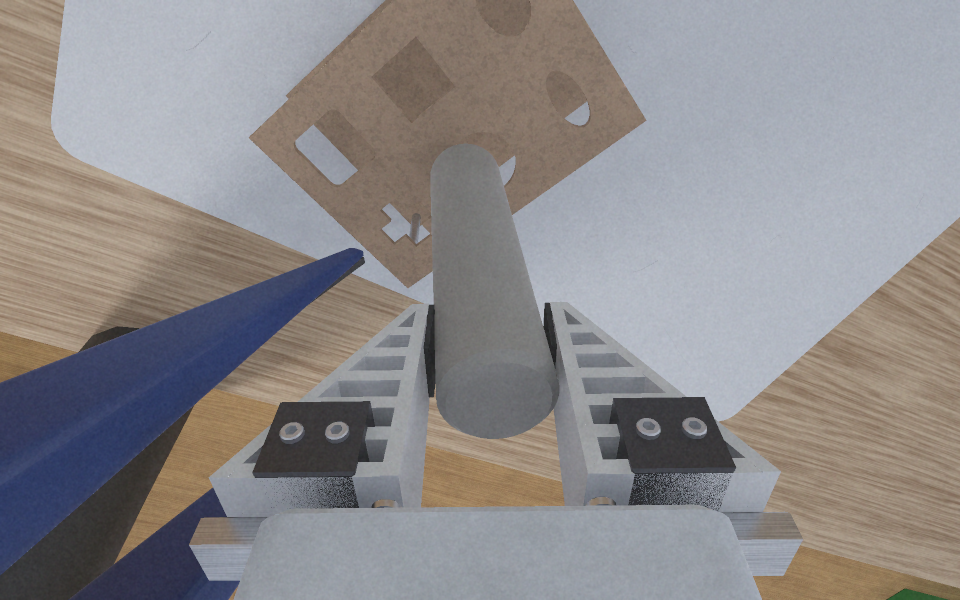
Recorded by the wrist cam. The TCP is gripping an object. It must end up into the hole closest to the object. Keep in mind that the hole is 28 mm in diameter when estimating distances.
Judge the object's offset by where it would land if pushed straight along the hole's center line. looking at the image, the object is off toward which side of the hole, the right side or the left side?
the left side
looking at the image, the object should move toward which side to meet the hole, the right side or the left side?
the right side
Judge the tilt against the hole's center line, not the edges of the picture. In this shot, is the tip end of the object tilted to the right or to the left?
It's tilted to the left.
